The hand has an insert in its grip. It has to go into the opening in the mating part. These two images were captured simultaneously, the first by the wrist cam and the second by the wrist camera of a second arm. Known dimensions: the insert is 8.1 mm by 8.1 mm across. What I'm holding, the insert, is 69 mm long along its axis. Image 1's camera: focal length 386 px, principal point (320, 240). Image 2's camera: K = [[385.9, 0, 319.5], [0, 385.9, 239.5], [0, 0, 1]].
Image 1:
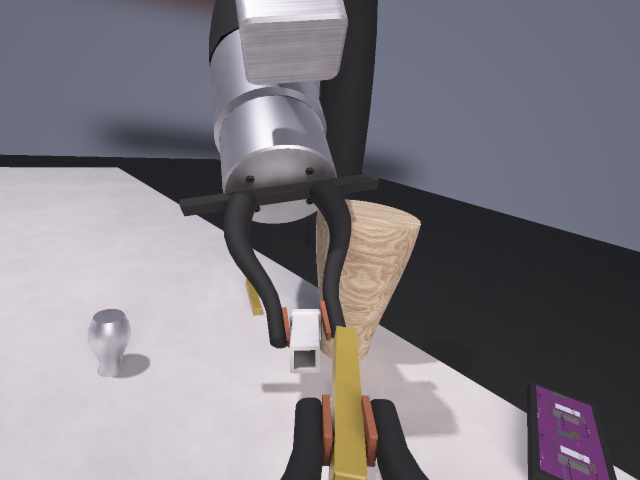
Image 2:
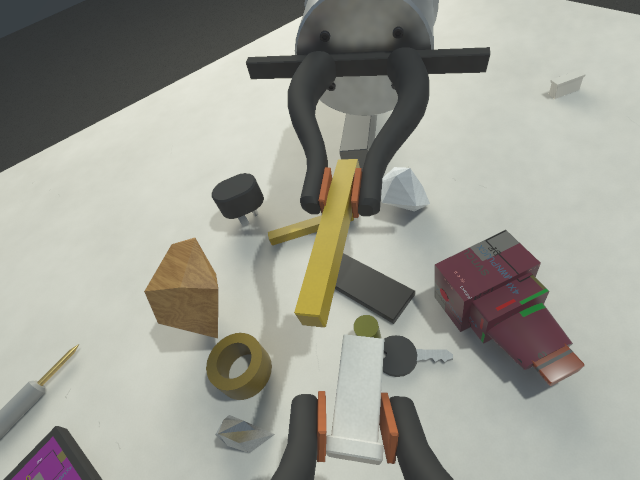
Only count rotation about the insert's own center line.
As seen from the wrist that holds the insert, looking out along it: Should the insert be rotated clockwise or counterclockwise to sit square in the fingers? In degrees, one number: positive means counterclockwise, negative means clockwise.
8
